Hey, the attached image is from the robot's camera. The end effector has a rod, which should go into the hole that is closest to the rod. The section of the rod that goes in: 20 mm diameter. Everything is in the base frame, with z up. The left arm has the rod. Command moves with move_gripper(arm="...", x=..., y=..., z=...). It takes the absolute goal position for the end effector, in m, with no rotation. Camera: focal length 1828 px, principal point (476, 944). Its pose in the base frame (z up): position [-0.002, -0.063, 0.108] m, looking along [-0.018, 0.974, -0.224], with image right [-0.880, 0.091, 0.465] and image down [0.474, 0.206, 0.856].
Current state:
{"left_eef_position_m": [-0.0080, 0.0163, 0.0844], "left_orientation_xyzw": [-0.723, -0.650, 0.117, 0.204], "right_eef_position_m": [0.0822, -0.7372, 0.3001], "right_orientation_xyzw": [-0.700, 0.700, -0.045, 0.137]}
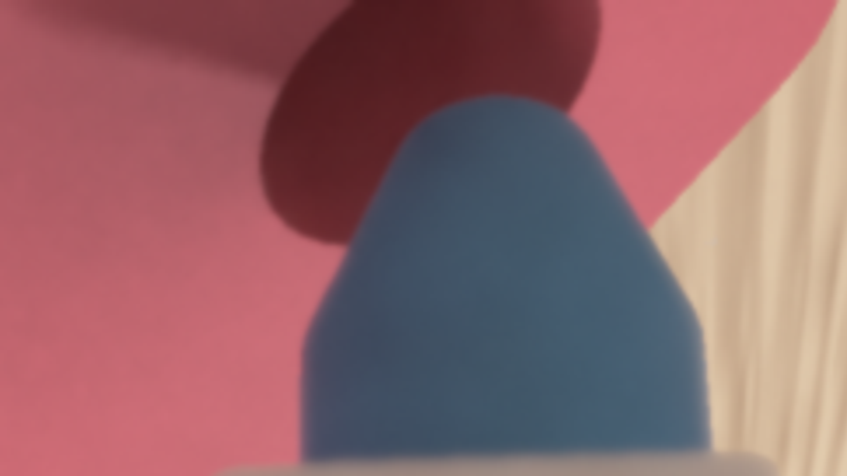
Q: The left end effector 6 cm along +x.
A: move_gripper(arm="left", x=0.0520, y=0.0163, z=0.0844)

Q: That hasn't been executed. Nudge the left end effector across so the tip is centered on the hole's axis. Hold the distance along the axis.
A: move_gripper(arm="left", x=-0.0072, y=0.0164, z=0.0844)
